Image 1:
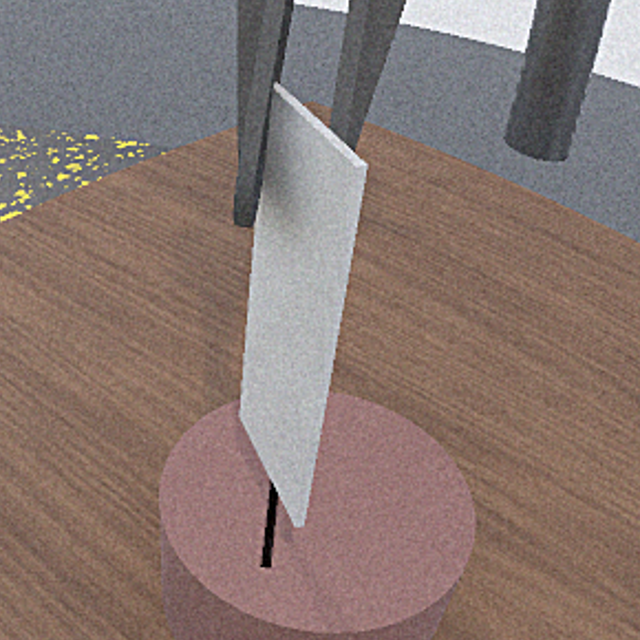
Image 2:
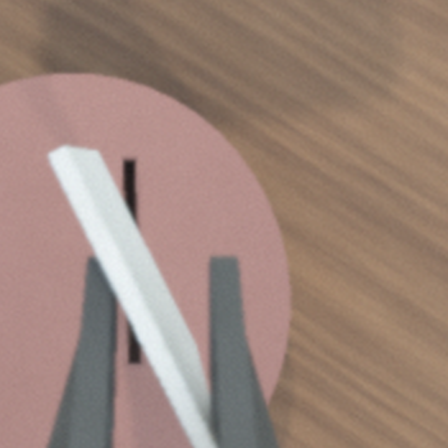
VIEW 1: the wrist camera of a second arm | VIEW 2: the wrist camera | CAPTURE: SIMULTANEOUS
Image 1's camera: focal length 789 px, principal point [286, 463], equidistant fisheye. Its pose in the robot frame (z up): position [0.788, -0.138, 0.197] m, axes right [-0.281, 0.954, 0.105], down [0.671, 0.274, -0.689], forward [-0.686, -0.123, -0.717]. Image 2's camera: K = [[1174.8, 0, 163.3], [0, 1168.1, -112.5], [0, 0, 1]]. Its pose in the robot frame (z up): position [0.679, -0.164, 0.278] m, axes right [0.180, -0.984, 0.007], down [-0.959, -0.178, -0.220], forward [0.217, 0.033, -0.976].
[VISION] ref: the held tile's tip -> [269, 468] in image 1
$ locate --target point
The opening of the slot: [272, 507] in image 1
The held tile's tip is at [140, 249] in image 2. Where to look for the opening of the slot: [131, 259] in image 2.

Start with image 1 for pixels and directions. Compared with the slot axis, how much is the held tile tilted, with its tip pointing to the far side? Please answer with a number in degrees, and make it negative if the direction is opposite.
0
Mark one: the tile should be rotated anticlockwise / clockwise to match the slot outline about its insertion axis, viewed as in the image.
clockwise
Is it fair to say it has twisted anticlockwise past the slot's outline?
Yes
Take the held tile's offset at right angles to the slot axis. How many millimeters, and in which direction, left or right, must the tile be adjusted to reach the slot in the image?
2 mm, right
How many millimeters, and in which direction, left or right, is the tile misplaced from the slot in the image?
2 mm, left
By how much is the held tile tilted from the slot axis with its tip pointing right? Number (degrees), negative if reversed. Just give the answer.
0
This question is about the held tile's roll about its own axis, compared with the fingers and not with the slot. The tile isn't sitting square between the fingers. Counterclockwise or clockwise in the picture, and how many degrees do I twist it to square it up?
Clockwise, 28°
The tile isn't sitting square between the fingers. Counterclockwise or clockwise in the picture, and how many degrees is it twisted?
Counterclockwise, 28°
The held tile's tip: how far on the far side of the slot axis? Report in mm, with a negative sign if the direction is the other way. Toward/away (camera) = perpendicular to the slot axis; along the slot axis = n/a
-3
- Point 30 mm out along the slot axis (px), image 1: [284, 422]
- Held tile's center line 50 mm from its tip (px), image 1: [291, 294]
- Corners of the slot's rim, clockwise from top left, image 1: [273, 455], [282, 456], [271, 567], [260, 565]
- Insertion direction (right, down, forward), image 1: [-0.11, 0.69, 0.72]
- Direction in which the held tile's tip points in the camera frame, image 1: [-0.10, 0.69, 0.72]
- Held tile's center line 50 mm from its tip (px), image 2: [138, 276]
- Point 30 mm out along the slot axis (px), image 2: [128, 275]
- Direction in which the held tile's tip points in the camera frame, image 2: [-0.01, 0.23, 0.97]
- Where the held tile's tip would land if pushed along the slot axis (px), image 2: [141, 241]
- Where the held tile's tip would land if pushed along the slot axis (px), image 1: [263, 516]
